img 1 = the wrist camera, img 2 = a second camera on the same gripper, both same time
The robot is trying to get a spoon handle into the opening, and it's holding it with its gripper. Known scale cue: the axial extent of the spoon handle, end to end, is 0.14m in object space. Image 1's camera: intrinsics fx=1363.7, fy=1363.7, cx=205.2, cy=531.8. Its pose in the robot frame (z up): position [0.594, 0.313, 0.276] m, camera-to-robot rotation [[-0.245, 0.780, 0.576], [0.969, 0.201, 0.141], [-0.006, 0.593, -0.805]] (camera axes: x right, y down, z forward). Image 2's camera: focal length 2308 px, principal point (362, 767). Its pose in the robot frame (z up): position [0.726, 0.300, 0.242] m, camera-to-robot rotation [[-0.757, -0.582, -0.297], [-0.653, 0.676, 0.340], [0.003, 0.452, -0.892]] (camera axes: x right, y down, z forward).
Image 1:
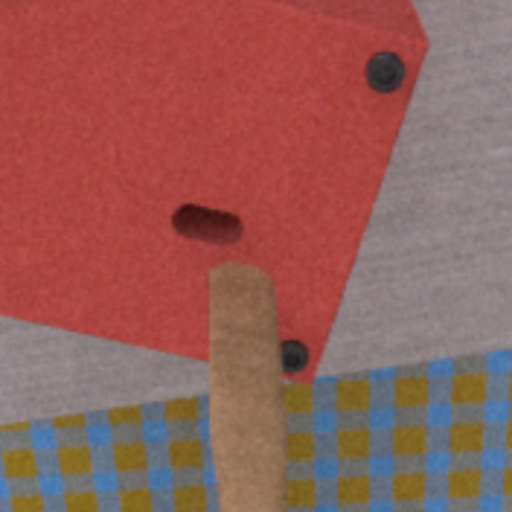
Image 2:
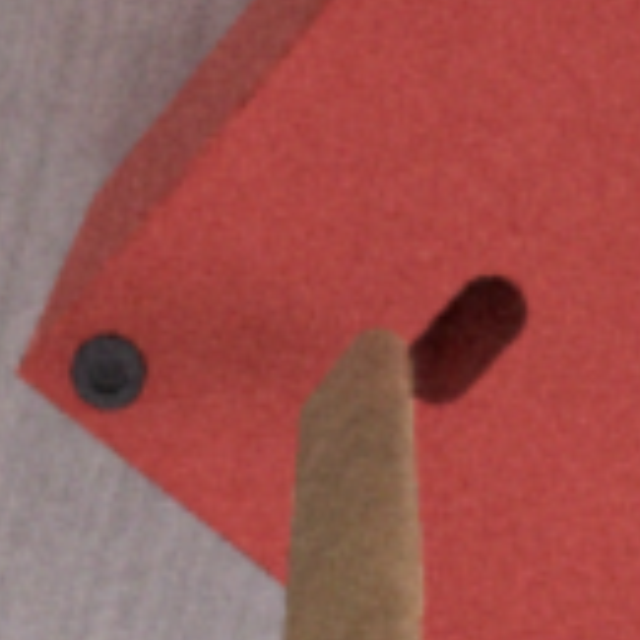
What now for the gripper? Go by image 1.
Turn the spoon handle 4° clockwise, as seen from its rear end. Move the spoon handle 5.4 mm left and 7.1 mm to the near side. Then push it straight in.
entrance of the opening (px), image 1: (207, 225)
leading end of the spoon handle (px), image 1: (240, 271)
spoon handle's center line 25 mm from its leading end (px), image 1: (244, 343)
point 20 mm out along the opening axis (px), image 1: (207, 278)
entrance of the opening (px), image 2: (463, 340)
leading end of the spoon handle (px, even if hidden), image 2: (354, 373)
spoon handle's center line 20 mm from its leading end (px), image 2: (353, 459)
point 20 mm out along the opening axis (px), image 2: (475, 420)
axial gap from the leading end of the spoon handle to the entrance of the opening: 3.0 mm
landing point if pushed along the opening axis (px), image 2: (354, 362)
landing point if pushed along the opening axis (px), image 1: (240, 264)
